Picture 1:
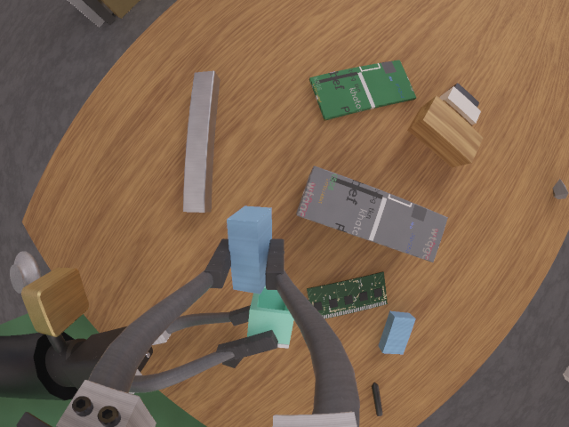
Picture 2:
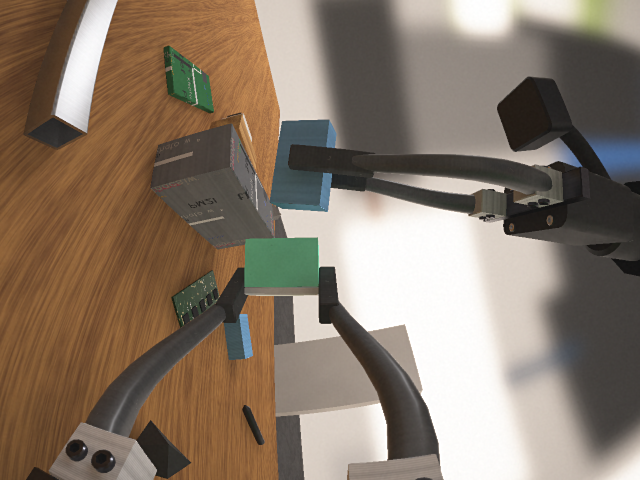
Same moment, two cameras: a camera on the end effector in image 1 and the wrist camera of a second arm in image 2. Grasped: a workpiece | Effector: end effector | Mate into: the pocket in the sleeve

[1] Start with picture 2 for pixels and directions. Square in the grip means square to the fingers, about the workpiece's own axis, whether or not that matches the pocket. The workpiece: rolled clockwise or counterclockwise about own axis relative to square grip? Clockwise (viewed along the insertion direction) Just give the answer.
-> Clockwise
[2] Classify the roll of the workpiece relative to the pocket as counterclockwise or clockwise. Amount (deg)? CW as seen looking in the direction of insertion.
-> Clockwise, 14°
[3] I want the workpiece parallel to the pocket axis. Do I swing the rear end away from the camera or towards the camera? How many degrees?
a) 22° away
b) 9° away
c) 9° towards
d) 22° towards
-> b
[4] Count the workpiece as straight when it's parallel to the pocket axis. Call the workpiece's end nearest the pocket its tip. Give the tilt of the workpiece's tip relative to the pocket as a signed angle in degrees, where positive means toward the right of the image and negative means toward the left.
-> -7°
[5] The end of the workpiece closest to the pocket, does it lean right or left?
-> It leans left.
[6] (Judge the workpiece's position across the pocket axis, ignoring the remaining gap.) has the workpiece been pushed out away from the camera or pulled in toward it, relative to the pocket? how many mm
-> pulled in toward the camera, 12.7 mm
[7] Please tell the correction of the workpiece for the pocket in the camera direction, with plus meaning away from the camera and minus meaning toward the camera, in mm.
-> +12.7 mm
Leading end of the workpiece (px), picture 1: [254, 280]
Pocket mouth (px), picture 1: [273, 298]
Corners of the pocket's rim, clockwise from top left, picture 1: [260, 287], [287, 291], [288, 310], [256, 306]
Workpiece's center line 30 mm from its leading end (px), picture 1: [251, 229]
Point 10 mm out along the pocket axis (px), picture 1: [275, 283]
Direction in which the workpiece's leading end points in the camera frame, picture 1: [0.01, 0.95, 0.30]
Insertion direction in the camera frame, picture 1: [-0.13, 0.98, 0.17]
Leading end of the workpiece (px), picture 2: [299, 207]
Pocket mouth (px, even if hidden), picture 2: [284, 243]
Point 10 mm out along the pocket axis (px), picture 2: [284, 222]
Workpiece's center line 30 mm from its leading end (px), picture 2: [307, 143]
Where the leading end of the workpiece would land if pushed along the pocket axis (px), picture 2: [299, 237]
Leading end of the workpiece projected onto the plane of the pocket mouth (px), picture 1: [251, 302]
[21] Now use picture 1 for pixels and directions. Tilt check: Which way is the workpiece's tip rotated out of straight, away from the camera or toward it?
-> The tip is rotated 8° away from the camera.
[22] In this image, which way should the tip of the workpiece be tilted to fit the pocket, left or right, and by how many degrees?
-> Left, 8 degrees
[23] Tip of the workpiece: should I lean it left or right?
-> Left.
